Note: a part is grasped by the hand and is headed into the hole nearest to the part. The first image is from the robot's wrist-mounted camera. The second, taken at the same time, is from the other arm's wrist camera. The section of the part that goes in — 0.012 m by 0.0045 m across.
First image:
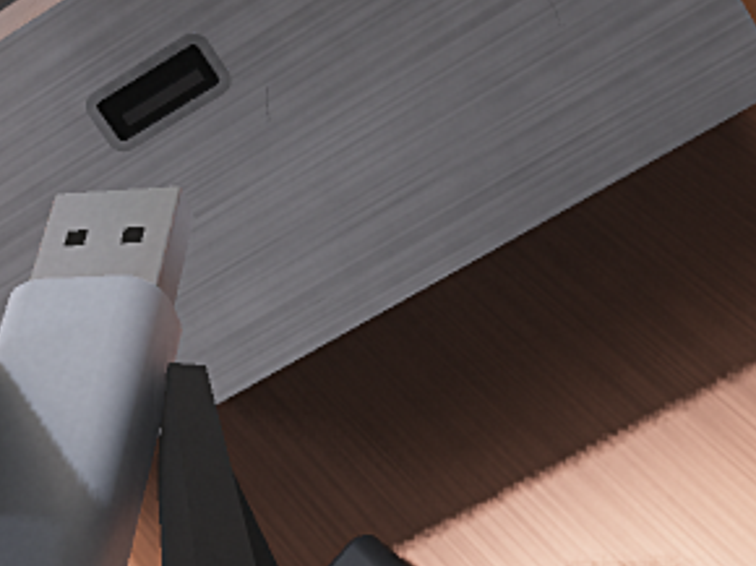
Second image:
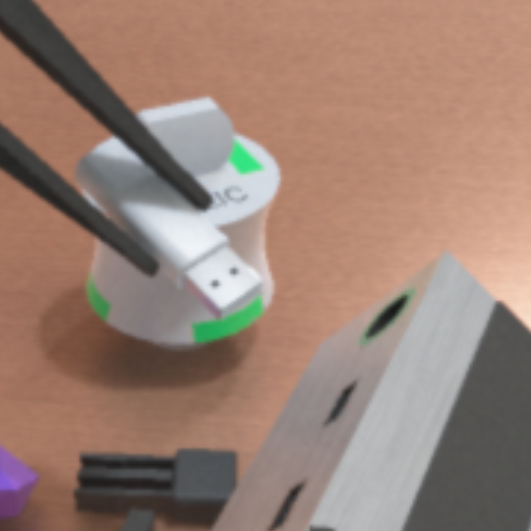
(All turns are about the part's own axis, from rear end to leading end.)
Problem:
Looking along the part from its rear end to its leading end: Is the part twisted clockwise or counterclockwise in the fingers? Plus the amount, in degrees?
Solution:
22.1 deg counterclockwise
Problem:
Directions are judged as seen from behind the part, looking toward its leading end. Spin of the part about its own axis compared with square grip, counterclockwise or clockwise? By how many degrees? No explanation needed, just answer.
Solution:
22.1 deg counterclockwise
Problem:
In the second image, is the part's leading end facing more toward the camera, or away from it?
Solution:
Toward
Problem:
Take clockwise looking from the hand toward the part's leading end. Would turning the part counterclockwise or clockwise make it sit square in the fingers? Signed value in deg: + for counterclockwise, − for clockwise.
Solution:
-22.1
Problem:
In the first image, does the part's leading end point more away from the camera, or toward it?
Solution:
Away
